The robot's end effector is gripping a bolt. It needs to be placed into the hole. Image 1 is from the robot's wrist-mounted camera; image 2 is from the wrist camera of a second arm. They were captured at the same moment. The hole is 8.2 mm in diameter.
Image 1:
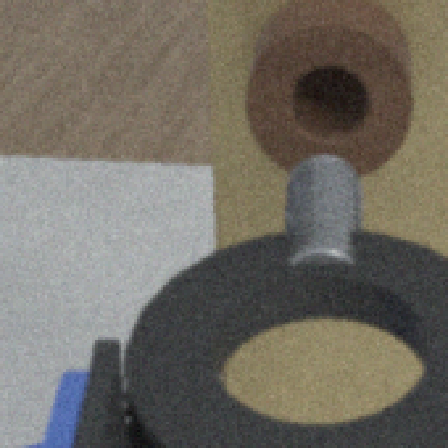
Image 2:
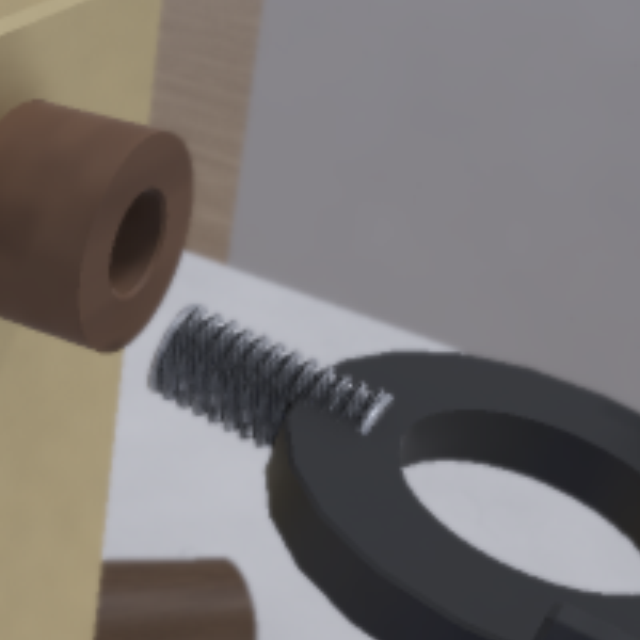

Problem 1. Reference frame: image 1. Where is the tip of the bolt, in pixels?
[323, 186]

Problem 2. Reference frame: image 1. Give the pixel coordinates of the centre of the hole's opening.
[329, 104]

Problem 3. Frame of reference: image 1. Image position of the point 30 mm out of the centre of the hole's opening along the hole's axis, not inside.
[317, 237]

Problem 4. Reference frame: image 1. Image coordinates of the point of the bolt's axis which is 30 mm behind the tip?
[321, 390]

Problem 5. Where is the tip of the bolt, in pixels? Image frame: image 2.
[171, 347]

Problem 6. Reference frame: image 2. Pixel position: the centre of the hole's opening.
[138, 244]

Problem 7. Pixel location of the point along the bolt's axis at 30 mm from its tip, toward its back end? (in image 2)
[571, 542]

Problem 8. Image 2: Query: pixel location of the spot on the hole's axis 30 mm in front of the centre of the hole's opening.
[555, 366]

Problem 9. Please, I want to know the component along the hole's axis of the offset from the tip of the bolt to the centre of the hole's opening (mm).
3.9 mm

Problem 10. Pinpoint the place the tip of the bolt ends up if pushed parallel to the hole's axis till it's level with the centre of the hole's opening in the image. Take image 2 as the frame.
[126, 331]

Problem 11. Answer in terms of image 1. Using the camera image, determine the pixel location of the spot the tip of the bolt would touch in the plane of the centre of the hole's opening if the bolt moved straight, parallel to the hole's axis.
[325, 170]

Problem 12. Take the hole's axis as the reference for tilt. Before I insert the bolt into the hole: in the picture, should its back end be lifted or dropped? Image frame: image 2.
Lifted

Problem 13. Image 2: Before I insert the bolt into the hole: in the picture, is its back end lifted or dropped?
Dropped

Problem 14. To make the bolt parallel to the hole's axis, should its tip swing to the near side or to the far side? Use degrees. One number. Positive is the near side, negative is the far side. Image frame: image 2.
-6

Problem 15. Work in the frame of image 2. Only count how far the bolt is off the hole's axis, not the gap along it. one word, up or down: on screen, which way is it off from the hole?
down

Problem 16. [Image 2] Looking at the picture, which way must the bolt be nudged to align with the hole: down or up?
Up

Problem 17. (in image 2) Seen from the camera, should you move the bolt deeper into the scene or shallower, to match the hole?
Shallower

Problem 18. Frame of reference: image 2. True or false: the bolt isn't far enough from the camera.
False

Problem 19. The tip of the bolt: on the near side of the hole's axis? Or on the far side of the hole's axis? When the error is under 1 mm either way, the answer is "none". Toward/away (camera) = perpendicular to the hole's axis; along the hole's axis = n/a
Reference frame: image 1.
Far side

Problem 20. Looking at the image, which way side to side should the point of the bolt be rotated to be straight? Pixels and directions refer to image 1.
Right

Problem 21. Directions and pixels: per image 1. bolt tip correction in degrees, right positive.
2
